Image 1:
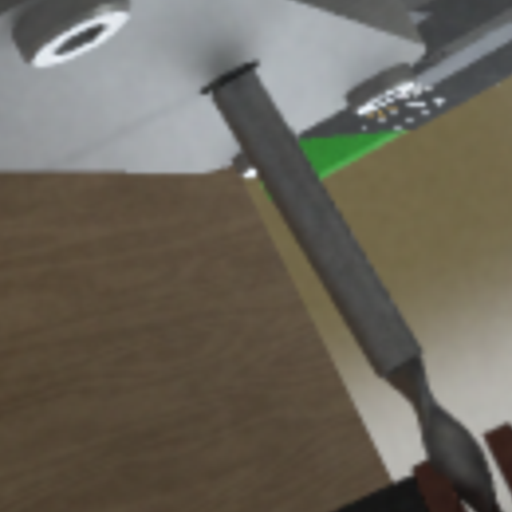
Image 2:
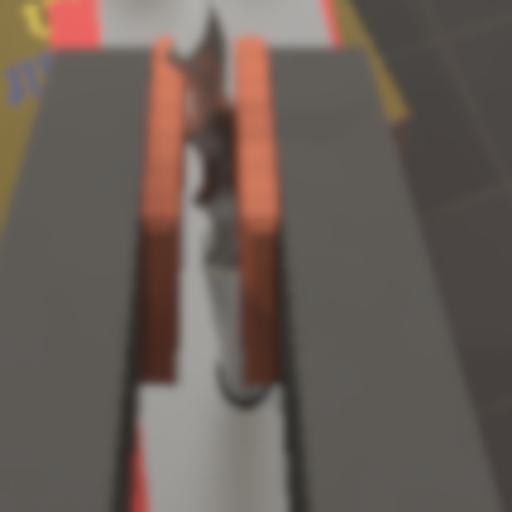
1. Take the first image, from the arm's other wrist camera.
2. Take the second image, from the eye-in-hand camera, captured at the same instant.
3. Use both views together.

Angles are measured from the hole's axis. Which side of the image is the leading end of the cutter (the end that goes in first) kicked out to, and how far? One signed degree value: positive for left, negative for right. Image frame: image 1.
4.1°

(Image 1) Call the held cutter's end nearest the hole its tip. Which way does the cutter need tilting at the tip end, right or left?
Right

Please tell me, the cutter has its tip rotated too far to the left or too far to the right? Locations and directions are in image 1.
Too far to the left.
